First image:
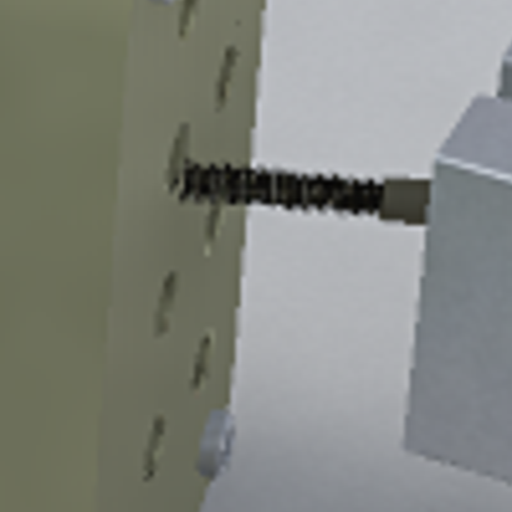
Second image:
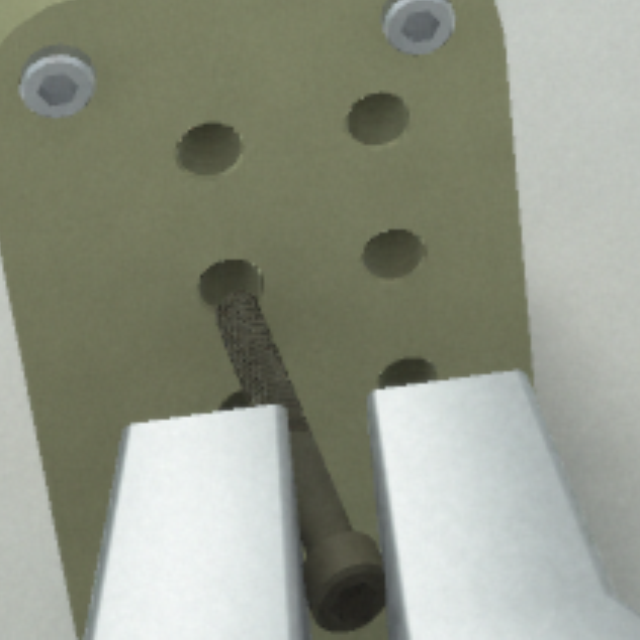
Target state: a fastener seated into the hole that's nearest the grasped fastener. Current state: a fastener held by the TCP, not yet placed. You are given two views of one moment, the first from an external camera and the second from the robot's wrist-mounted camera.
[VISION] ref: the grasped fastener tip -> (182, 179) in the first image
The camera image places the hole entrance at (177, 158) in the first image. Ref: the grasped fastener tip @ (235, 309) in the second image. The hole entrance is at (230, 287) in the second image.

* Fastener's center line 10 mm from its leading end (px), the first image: (341, 194)
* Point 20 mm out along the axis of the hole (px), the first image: (486, 218)
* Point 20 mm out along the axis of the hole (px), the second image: (259, 538)
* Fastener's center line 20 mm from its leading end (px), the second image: (331, 546)
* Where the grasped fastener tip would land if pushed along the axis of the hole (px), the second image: (235, 304)
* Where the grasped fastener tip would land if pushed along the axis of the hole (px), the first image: (176, 178)
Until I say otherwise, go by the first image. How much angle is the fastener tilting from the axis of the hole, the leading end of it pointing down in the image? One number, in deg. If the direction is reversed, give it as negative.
5
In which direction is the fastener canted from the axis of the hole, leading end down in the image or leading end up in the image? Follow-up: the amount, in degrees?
Down, 5°
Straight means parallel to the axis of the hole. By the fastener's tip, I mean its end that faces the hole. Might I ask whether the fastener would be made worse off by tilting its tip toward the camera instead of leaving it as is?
Yes
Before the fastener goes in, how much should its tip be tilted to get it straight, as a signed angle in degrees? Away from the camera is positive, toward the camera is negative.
+9°
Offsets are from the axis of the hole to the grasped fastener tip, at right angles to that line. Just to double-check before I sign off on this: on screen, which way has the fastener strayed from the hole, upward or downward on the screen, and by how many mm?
Downward, 1.2 mm
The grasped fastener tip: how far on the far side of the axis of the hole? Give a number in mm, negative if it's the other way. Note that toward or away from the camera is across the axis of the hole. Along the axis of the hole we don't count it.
0.9
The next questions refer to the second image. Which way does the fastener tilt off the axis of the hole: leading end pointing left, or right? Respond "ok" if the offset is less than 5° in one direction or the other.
Left
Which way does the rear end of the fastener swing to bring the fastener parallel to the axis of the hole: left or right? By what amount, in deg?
Left, 11°
